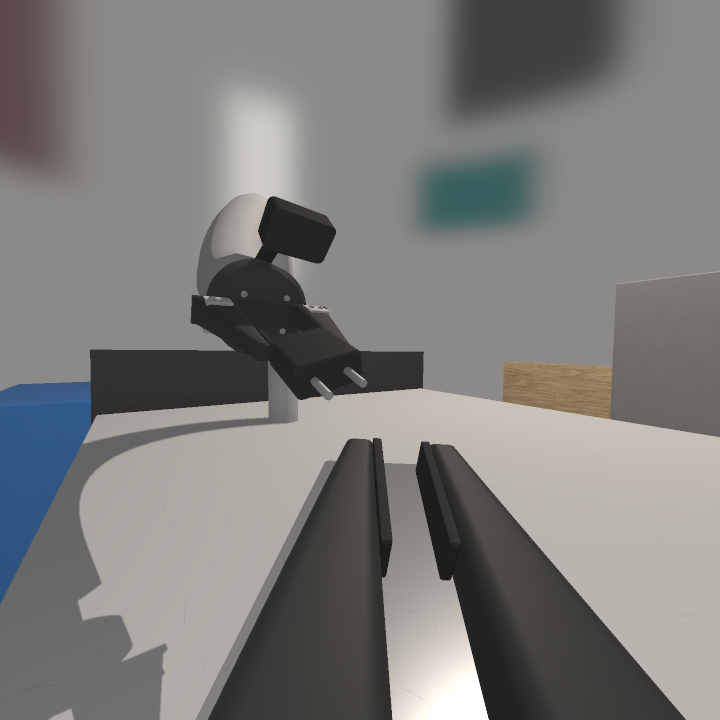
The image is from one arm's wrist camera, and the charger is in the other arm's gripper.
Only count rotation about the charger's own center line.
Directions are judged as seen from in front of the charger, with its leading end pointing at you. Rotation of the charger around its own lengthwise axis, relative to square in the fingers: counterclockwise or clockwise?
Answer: Counterclockwise
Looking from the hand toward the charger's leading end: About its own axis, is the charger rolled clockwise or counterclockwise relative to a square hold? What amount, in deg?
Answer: Clockwise, 16°
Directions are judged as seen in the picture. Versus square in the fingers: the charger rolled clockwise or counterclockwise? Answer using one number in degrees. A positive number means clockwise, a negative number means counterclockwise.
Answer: -16
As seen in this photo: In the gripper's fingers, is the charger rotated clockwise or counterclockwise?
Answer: Counterclockwise
